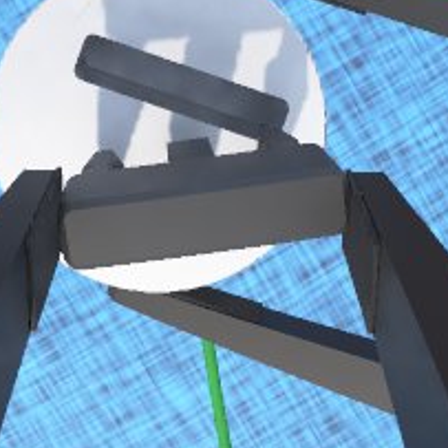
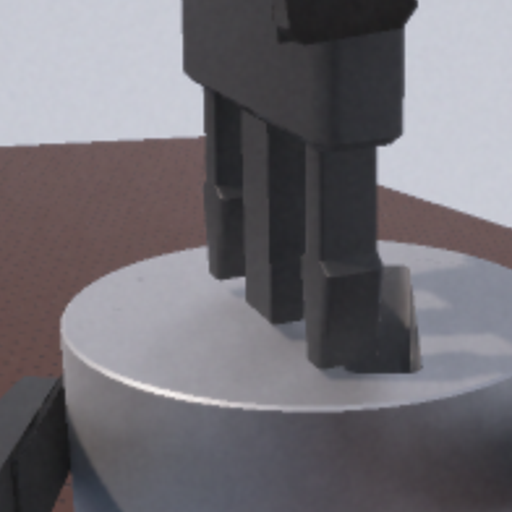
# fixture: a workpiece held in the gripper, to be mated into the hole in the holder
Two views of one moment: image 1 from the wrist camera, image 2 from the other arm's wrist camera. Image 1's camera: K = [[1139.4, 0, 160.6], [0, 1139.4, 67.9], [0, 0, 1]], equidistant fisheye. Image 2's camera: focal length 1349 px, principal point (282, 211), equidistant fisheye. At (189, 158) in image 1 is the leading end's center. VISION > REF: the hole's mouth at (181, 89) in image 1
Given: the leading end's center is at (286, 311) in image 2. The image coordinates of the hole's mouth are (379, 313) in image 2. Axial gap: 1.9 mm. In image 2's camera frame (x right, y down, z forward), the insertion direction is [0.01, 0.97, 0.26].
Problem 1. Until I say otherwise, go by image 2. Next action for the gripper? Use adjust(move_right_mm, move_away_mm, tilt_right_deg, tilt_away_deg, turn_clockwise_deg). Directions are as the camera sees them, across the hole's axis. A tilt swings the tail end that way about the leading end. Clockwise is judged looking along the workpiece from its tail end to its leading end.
adjust(10.6, 4.8, 0, 3, 26)
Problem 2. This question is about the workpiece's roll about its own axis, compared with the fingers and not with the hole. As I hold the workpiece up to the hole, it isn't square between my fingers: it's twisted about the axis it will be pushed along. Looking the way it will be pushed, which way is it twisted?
Counterclockwise
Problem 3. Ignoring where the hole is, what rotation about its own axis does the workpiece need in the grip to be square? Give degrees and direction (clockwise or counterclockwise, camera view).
8° clockwise
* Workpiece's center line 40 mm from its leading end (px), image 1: (204, 216)
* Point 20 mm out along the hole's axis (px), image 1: (182, 105)
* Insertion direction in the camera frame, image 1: [0.01, -0.10, 0.99]
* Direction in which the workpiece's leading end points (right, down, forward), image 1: [-0.03, -0.12, 0.99]
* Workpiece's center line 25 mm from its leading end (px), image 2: (282, 91)
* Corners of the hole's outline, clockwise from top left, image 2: (345, 264), (409, 264), (423, 373), (342, 373)
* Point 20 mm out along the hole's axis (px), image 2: (381, 142)
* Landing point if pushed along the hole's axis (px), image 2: (286, 327)
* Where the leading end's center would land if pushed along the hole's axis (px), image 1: (188, 156)
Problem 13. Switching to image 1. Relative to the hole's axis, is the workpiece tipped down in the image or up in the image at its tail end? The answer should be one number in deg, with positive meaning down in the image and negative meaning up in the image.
1
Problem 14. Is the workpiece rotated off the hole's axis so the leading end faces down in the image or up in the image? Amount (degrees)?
Up, 1 deg
